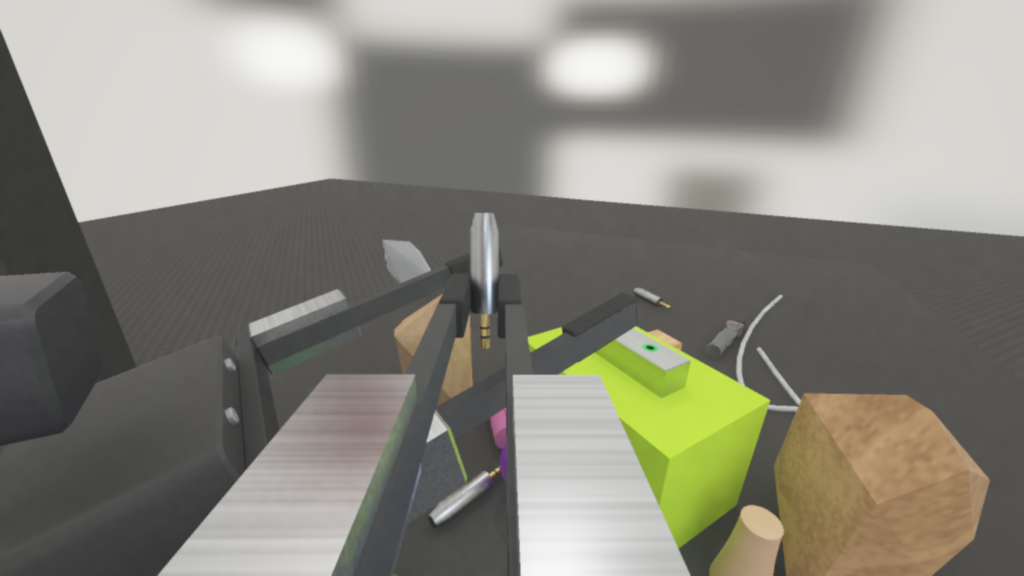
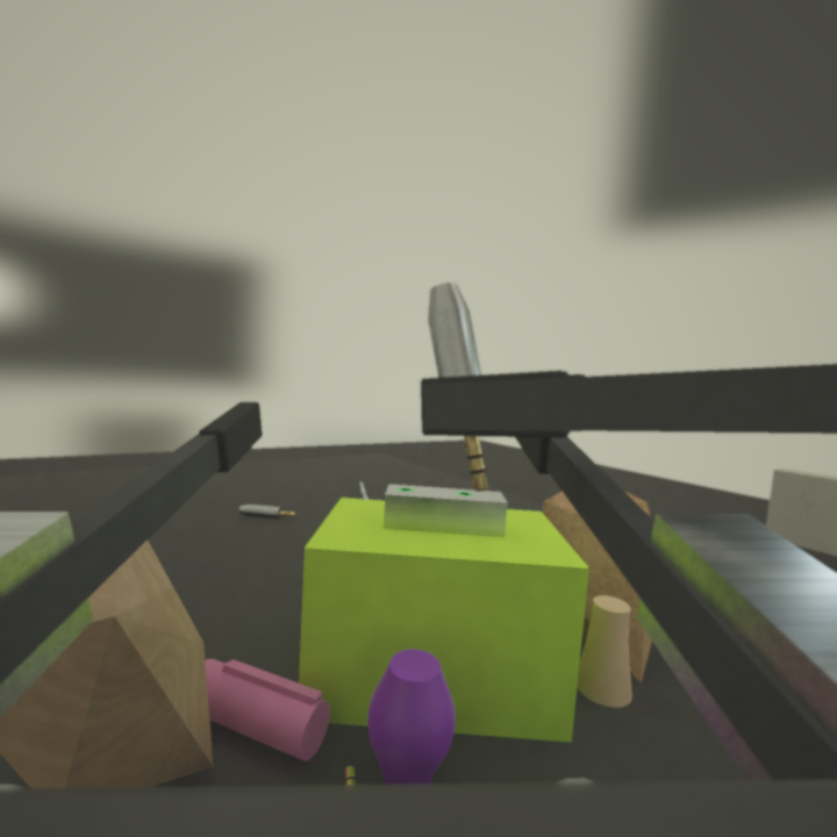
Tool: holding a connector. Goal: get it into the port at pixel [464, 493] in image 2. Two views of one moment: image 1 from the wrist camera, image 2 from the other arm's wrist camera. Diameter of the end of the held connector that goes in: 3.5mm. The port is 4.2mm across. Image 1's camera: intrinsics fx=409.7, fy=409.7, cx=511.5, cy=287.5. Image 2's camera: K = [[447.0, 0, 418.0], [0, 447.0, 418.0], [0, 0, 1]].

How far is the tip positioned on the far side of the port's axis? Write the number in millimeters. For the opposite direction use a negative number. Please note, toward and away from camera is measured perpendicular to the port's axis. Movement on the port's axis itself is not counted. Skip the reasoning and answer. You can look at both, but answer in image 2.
-88.5
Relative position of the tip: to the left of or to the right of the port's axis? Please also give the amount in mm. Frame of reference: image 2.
right, 4.9 mm
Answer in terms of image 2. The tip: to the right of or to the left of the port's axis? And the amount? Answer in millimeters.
right, 4.9 mm
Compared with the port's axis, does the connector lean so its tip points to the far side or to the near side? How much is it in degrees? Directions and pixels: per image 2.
near side, 6.2 degrees
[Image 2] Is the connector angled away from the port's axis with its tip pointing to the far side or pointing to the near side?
near side
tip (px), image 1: [484, 348]
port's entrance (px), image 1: [650, 347]
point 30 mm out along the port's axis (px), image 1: [659, 291]
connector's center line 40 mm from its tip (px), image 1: [484, 240]
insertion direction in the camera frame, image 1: [-0.02, 0.92, 0.39]
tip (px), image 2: [481, 490]
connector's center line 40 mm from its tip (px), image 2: [450, 326]
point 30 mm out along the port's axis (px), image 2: [469, 426]
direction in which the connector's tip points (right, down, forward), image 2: [0.18, 0.98, -0.05]
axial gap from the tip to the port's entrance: 23.5 mm
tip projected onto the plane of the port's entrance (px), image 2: [473, 585]
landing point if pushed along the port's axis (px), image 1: [485, 400]
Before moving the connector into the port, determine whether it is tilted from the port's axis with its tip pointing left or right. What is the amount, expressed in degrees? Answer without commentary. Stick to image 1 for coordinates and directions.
right, 3.8 degrees
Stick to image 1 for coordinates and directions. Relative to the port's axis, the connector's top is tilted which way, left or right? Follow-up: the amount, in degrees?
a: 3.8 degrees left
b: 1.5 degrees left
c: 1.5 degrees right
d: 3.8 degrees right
a
